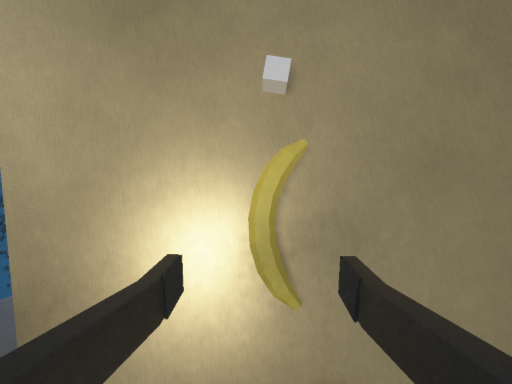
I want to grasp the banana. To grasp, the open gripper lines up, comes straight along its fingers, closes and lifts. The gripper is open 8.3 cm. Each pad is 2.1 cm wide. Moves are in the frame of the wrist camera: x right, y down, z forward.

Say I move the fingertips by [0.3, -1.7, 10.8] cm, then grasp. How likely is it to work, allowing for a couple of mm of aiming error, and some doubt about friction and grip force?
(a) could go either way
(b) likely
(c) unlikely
b

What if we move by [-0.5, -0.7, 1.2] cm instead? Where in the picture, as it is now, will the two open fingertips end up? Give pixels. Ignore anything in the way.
[180, 254] and [322, 256]

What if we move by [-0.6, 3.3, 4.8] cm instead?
[194, 297] and [309, 299]
